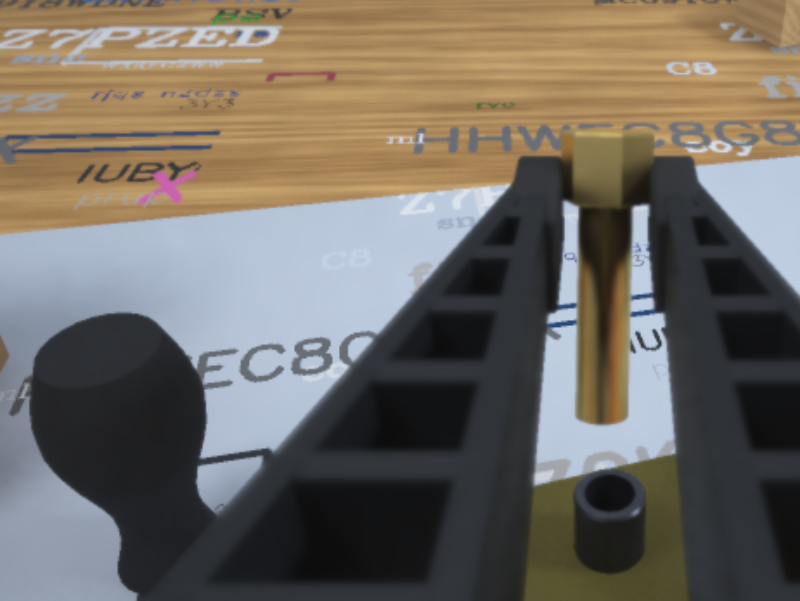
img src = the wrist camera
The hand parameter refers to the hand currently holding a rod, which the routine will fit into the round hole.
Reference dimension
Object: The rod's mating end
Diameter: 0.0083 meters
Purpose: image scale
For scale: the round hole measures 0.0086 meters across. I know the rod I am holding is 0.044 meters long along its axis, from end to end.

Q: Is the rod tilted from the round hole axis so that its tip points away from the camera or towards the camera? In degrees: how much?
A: towards, 19 degrees
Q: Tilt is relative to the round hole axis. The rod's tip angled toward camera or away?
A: toward
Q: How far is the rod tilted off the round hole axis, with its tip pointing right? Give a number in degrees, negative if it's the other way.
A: -1
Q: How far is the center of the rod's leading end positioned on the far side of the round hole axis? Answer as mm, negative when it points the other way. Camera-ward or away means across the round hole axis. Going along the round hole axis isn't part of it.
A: -2.8
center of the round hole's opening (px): (609, 492)
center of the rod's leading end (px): (601, 415)
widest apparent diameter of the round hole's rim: 51 px
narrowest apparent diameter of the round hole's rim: 37 px
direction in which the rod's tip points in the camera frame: [-0.02, 0.99, 0.15]
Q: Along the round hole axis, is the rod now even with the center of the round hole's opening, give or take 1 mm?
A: no
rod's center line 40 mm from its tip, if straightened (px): (600, 180)
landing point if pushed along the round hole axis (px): (601, 505)
